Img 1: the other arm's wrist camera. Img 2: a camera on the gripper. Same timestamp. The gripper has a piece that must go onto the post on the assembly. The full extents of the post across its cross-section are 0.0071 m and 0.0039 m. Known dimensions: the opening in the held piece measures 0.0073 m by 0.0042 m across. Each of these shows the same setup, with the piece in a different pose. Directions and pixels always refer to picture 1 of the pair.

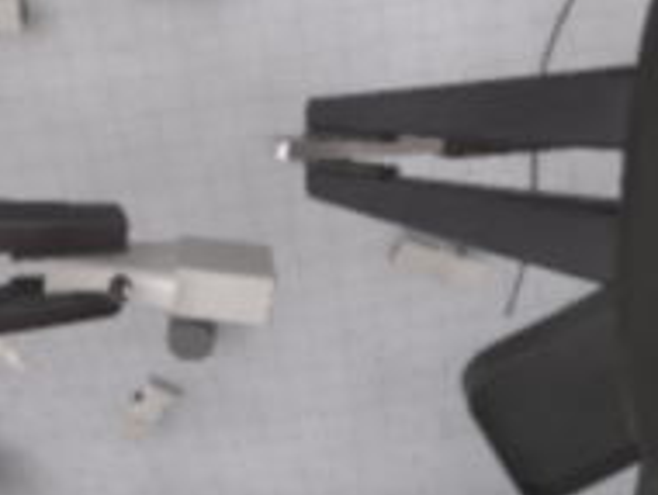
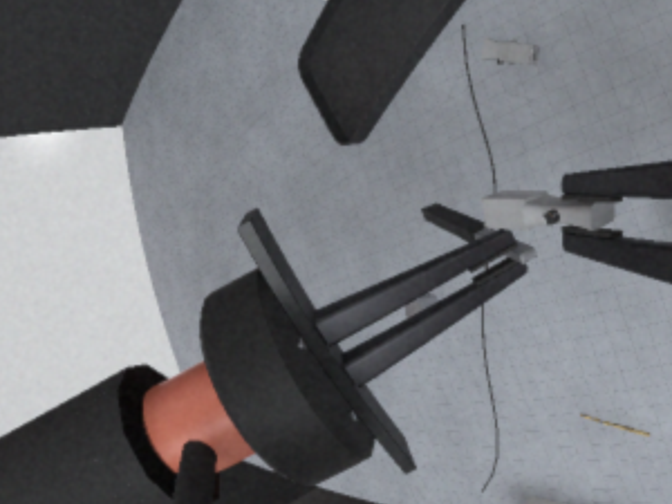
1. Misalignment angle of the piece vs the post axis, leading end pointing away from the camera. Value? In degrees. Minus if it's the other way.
-23
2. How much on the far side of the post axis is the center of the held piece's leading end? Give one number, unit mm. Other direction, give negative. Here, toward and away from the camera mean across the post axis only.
-2
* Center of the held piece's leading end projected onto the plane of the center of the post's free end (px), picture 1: (289, 281)
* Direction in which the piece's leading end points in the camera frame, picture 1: [0.98, 0.14, 0.11]

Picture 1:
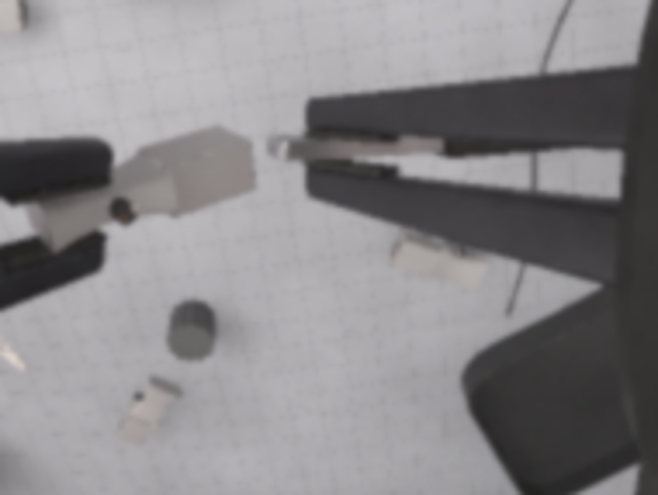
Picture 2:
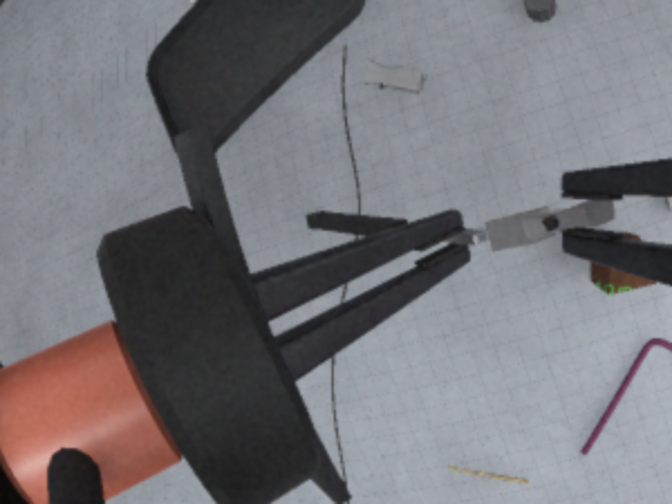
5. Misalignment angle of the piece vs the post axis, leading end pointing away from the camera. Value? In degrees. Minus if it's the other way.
-2
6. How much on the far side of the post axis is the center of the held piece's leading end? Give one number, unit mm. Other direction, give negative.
2
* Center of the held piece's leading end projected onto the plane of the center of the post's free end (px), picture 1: (267, 155)
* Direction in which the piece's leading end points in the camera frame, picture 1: [0.83, -0.23, 0.50]

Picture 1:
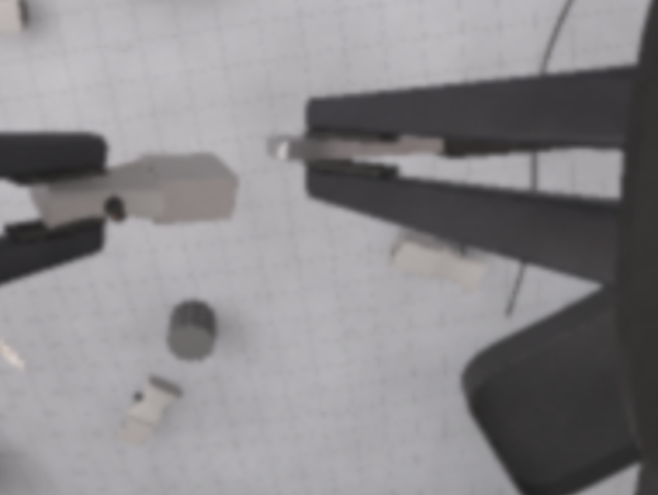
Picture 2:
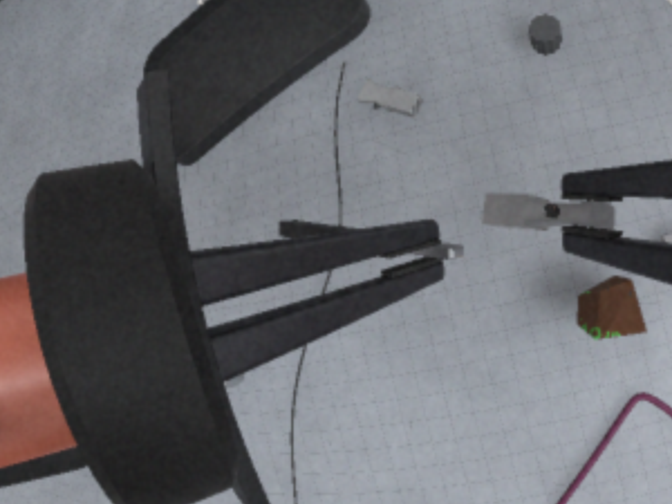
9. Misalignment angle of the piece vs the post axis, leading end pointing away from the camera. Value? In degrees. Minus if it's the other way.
0
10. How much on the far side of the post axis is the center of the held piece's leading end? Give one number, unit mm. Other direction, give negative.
22
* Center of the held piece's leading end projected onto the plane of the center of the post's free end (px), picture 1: (224, 185)
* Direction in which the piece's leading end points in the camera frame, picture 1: [0.85, 0.01, 0.52]

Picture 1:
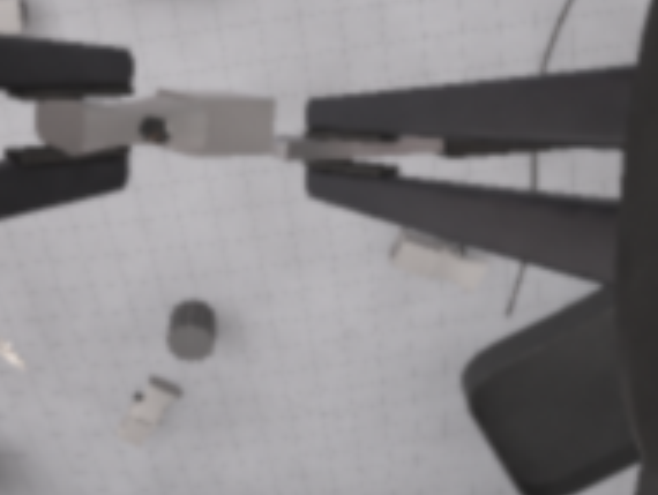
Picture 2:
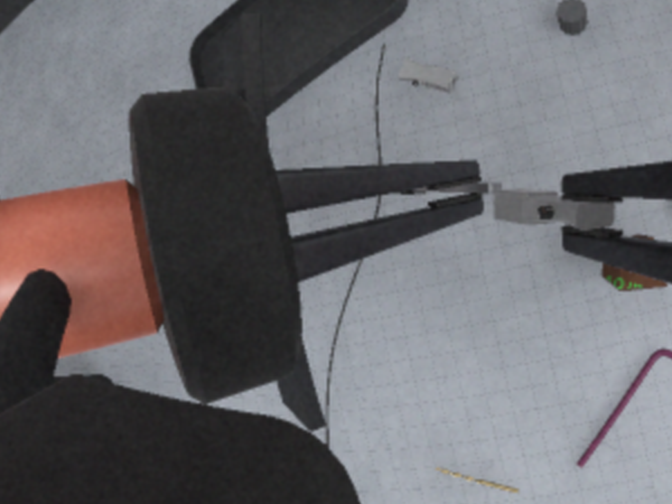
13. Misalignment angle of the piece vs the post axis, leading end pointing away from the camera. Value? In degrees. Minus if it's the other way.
12
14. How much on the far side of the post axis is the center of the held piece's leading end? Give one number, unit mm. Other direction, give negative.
-1
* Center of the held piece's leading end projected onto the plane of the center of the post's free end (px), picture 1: (275, 121)
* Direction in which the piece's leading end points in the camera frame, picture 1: [0.73, 0.03, 0.68]

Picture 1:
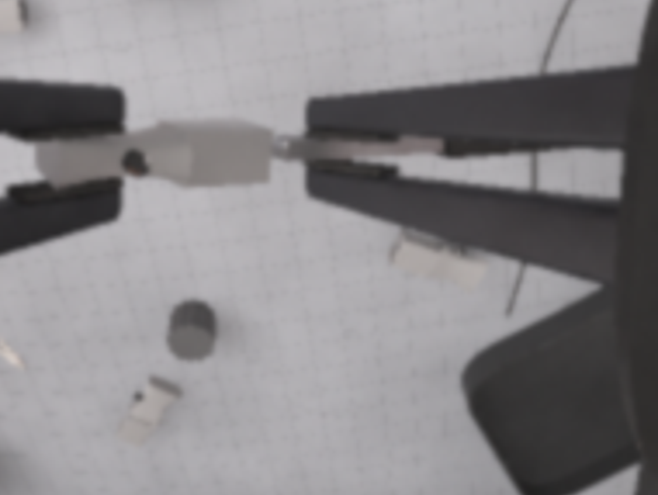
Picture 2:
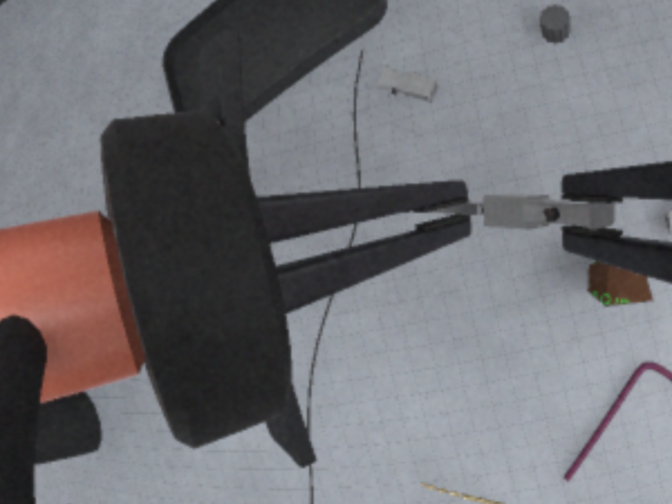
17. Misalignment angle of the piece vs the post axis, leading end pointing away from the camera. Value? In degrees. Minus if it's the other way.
0
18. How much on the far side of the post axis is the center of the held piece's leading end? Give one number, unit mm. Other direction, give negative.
0
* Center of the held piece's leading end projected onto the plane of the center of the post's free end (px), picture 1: (272, 149)
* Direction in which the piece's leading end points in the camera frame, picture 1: [0.85, 0.01, 0.52]
